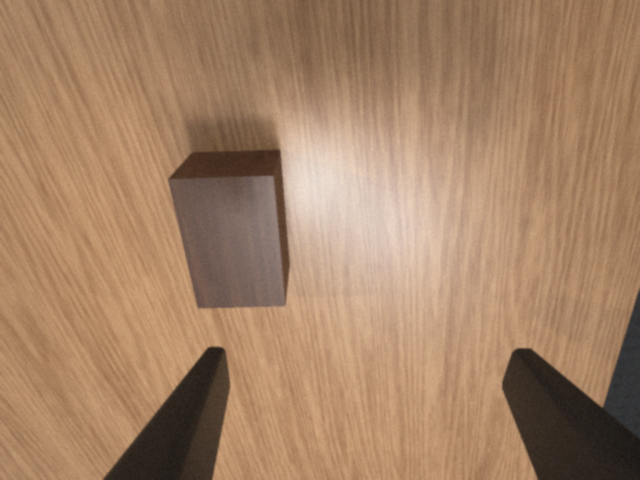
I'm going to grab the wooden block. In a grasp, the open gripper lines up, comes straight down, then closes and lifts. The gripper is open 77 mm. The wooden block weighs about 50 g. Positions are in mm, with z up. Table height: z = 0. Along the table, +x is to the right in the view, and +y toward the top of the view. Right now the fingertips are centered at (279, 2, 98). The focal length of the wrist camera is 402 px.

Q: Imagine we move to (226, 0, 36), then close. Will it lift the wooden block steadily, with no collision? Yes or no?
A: No
